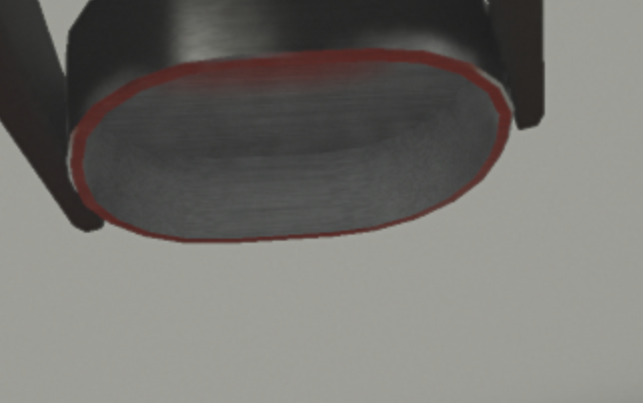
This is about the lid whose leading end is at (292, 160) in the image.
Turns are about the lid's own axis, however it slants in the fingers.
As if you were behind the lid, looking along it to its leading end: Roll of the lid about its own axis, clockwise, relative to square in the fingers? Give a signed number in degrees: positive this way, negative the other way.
-18
